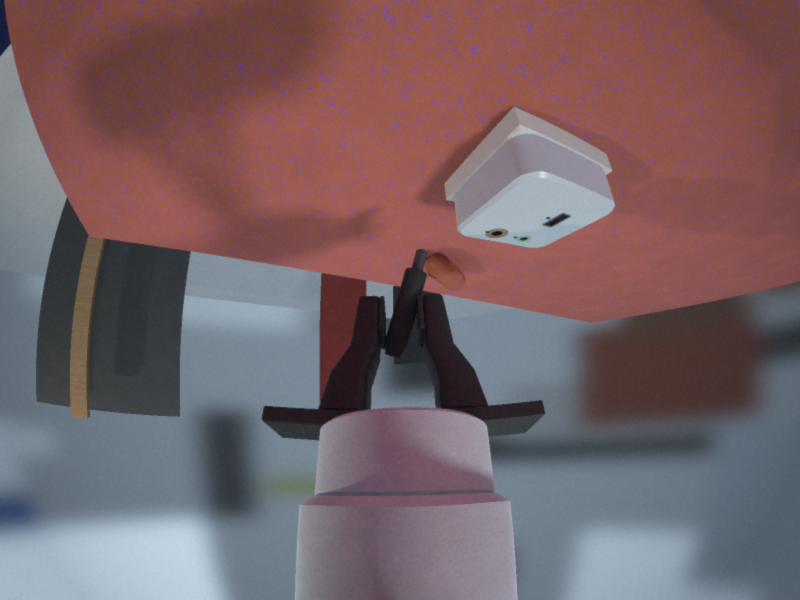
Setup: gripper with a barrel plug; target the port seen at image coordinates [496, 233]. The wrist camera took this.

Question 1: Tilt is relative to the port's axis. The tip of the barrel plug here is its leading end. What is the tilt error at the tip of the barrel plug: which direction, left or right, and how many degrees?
Right, 17°
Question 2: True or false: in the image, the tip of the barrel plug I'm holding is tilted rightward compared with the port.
True
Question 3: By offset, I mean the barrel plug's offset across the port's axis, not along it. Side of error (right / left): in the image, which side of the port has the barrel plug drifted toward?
Left
